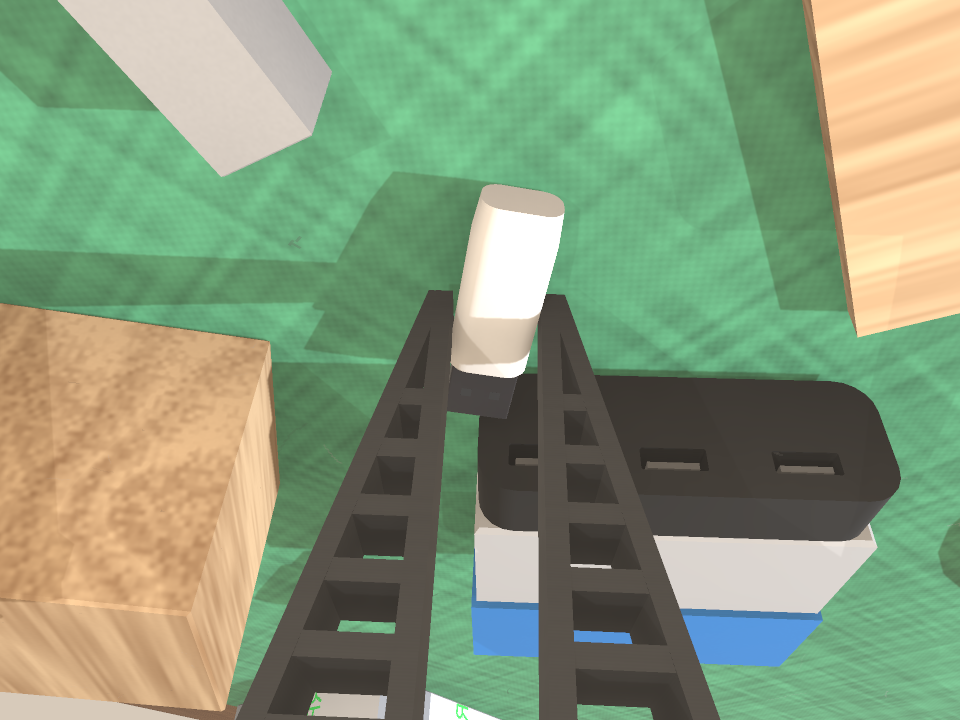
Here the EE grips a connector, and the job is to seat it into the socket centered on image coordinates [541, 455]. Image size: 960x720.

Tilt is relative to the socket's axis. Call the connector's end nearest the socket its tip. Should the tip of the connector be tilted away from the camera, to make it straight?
Yes
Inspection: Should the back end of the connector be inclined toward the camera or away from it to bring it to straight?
The back end should be inclined 11° toward the camera.
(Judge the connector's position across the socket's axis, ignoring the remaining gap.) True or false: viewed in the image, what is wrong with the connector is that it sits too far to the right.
False
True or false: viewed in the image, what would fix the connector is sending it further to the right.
True
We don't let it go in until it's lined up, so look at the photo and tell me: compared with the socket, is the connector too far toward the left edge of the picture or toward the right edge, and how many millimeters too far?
Toward the left edge, 12.8 mm
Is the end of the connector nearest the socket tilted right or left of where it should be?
left
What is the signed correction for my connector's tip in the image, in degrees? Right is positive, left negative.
10°
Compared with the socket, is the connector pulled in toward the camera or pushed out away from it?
Pushed out
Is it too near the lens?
No
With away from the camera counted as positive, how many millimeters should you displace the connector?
-8.4 mm
